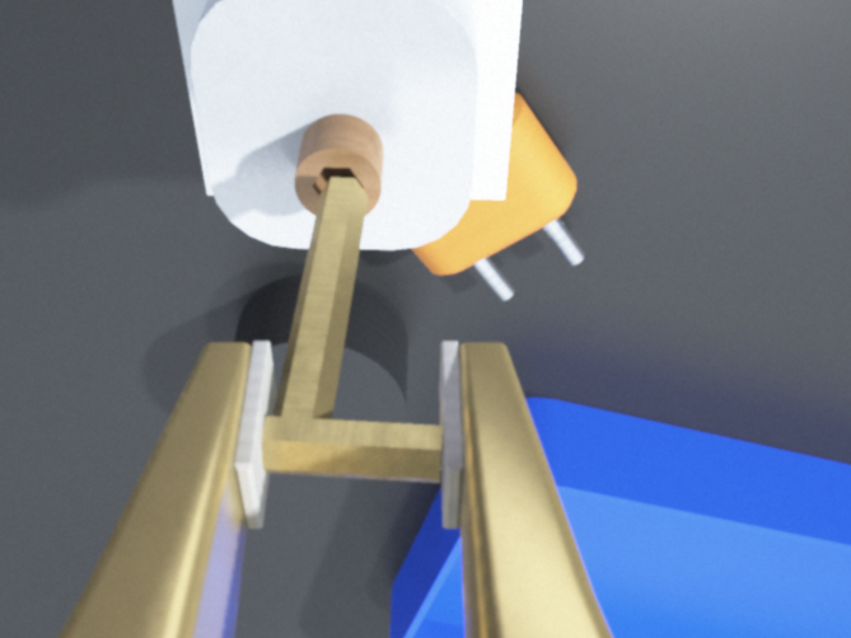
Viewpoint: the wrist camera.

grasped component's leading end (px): [344, 193]
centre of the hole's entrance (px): [337, 186]
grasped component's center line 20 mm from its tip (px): [324, 302]
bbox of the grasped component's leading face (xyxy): [321, 175, 367, 210]
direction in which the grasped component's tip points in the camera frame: [0.07, -0.77, 0.64]
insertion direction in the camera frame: [0.03, -0.74, 0.67]
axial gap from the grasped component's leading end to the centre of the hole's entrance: 4 mm
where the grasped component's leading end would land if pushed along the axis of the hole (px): [346, 177]

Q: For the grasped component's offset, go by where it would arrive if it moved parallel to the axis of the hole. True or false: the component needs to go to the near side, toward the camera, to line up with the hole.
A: False

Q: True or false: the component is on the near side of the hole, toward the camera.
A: True

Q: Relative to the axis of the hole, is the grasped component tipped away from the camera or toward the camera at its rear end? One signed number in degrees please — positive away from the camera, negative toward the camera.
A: 3

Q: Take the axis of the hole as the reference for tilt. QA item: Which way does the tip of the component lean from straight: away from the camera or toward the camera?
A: The tip leans 3° toward the camera.

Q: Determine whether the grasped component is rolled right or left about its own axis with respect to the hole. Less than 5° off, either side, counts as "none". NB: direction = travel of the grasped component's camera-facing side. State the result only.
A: none

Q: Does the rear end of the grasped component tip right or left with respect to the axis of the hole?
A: left

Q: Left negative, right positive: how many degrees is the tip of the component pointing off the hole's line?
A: 2°
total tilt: 4°
